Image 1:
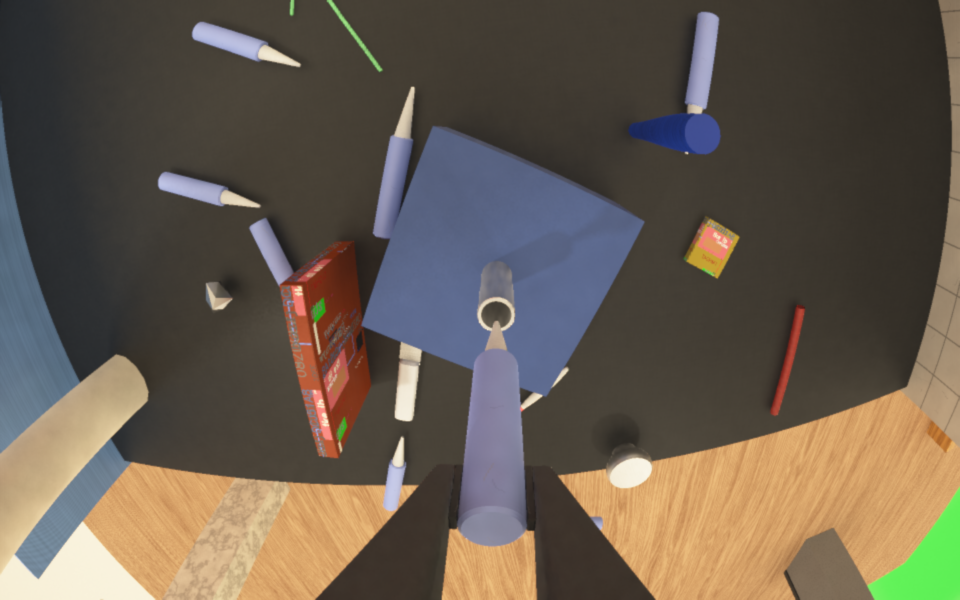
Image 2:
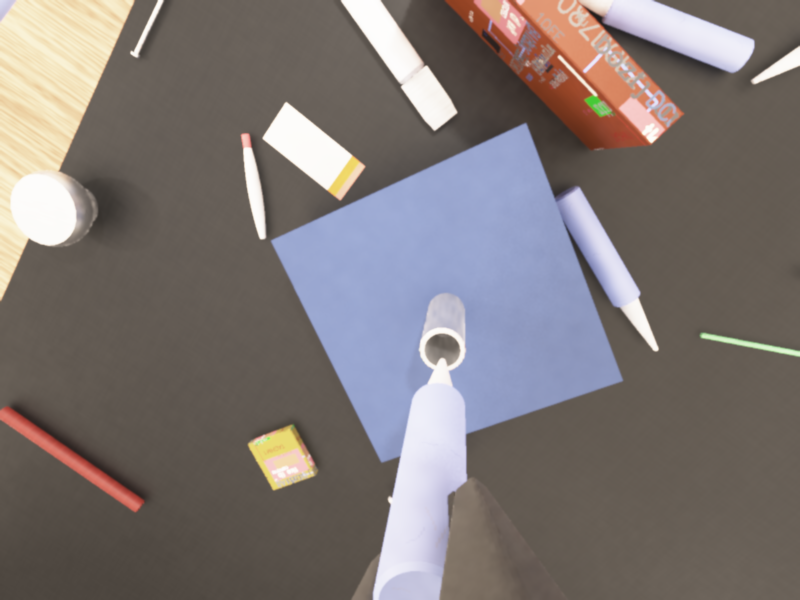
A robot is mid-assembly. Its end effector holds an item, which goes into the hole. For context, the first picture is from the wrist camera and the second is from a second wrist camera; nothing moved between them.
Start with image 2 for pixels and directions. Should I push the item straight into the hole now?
Yes. It's lined up and straight, so guide it straight in.
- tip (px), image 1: [496, 323]
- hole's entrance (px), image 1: [496, 315]
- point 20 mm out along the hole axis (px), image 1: [495, 334]
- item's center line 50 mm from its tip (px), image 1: [495, 386]
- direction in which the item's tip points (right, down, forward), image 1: [0.06, -0.38, 0.92]
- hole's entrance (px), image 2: [442, 350]
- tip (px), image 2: [442, 361]
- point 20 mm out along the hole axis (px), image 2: [440, 370]
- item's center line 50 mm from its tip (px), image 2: [436, 428]
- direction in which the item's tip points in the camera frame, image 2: [0.11, -0.26, 0.96]
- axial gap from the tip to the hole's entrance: 10.0 mm
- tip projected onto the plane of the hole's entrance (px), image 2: [443, 351]
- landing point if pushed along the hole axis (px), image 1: [496, 313]
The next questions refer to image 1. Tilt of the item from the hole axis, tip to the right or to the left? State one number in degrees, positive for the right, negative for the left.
0
